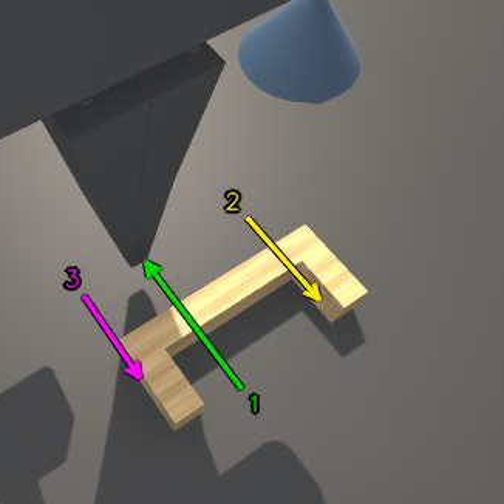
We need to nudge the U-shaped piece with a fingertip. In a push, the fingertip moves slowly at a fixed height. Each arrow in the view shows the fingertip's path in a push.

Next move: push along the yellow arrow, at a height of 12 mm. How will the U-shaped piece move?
It slides, and turns clockwise by about 25° (seen from above).
